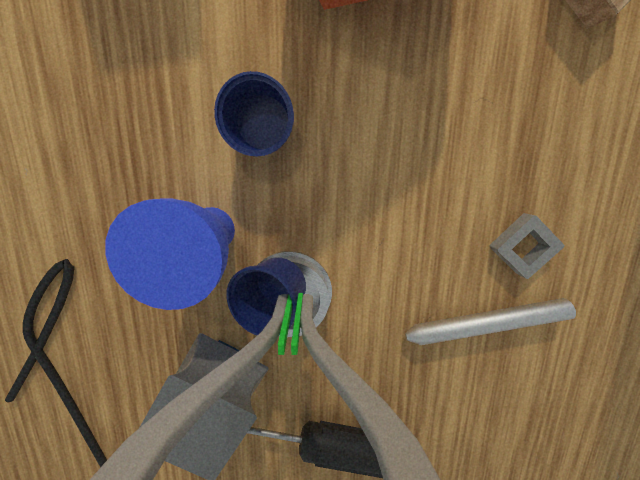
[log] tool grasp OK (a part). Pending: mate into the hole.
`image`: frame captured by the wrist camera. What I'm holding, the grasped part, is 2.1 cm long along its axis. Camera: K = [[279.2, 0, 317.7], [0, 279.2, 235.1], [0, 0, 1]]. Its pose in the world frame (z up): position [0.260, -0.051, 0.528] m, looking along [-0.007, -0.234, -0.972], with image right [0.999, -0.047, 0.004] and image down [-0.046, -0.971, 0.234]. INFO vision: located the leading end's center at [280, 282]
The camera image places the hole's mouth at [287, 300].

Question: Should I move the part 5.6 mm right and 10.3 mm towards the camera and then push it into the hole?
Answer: No. That move goes the wrong way. Tilt the part's tail end 16° right and 6° towards the camera, pivoting on its leading end. Move the part 5.6 mm right and 10.3 mm away from the camera. Then slide it straight in.

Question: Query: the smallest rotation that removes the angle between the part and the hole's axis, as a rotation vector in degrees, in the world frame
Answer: [-1, 17, 0]

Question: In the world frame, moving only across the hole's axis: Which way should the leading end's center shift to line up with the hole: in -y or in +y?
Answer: -y

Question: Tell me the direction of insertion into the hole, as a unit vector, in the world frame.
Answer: [0.00, 0.00, -1.00]

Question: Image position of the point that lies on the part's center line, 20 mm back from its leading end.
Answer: [260, 302]

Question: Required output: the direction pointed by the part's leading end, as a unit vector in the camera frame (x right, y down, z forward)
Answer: [0.29, -0.25, 0.92]

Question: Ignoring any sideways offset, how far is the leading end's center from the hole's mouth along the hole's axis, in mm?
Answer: 4.0 mm

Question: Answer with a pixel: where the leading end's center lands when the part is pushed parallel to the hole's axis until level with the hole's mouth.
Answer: [281, 279]

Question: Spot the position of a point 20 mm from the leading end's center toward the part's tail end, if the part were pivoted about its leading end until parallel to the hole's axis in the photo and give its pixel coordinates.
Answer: [274, 302]
